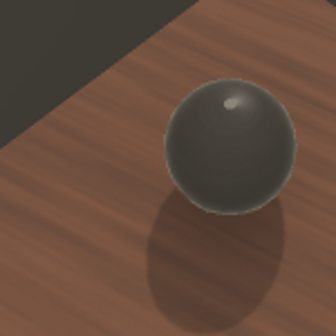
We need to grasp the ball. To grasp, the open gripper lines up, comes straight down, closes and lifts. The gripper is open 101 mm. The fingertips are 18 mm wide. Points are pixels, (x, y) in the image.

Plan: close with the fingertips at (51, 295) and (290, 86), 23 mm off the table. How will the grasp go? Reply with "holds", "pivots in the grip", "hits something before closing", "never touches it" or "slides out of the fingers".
holds
